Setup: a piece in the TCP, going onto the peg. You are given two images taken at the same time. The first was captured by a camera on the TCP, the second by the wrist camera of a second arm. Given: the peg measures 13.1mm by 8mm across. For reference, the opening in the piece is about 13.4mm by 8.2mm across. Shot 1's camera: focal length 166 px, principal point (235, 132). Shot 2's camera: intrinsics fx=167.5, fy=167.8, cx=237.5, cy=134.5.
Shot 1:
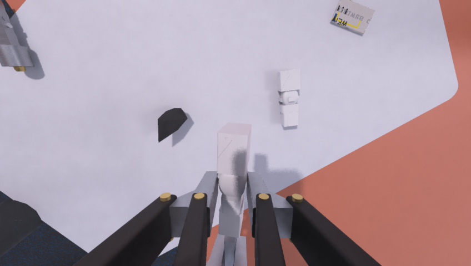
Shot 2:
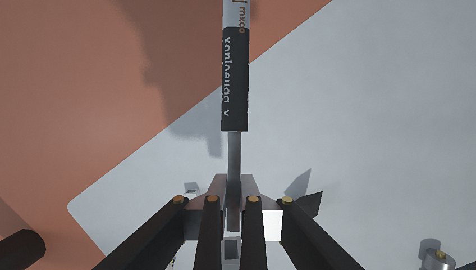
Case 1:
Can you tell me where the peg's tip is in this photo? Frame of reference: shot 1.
(230, 232)

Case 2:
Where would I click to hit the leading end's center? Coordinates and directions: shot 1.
(231, 224)

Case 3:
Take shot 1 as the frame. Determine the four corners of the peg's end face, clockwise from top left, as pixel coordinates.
(226, 223), (236, 224), (234, 242), (223, 241)

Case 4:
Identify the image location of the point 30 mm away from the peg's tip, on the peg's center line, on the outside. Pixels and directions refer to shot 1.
(230, 205)

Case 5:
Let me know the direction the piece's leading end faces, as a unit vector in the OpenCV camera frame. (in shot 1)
[-0.05, 0.96, 0.29]

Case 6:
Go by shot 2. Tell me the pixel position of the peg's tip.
(233, 225)

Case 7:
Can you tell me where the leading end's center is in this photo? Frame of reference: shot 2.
(231, 248)

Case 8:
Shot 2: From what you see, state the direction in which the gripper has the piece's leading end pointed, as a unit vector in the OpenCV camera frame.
[0.03, -0.98, -0.22]

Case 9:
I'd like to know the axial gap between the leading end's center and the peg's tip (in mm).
13.2 mm

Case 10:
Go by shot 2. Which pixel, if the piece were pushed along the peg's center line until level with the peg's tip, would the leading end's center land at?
(231, 227)

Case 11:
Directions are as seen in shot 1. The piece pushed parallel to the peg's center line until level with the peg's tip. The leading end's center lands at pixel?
(231, 236)

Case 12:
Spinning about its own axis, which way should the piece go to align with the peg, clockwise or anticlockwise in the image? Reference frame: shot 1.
It should go anticlockwise.

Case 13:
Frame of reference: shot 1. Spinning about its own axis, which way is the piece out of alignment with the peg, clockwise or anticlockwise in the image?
It's out clockwise.

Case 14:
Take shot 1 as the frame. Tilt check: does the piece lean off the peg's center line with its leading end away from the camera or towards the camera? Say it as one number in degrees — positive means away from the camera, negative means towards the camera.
-11

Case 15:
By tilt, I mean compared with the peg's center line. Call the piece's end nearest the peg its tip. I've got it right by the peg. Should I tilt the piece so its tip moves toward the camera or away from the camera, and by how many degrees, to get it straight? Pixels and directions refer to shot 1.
Tip away from the camera, 11°

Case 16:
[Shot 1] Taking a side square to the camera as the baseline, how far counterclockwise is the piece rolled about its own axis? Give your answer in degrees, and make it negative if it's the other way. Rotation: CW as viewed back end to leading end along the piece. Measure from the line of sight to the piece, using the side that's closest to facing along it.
-9

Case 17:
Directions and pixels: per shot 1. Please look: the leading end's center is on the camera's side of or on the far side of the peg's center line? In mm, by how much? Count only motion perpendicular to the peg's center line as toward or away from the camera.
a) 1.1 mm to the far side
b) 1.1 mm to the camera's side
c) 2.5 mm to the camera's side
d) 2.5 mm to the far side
c

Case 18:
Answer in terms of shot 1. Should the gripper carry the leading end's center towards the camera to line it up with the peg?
no

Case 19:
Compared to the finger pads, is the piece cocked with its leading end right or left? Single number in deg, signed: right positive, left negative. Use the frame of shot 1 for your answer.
-2

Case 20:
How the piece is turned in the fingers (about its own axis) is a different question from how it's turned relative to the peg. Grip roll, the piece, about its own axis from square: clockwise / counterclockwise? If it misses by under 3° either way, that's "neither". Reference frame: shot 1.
clockwise

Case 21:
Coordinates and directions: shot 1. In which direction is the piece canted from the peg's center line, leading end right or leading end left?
left

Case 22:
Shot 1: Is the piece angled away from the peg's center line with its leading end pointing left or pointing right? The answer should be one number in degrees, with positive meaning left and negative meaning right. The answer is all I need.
2

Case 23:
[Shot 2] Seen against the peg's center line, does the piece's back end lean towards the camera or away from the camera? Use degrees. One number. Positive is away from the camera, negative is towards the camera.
11
